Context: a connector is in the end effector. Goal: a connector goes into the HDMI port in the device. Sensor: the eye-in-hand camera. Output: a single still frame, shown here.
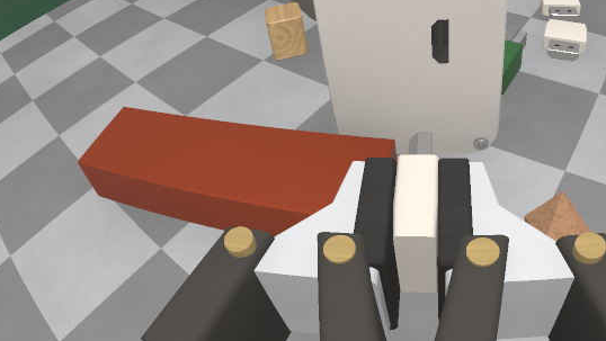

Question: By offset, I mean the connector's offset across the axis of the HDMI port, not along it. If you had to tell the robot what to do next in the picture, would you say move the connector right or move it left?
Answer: I'd say move it right.
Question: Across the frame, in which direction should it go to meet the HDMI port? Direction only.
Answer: right
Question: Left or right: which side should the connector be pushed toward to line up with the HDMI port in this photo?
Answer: right
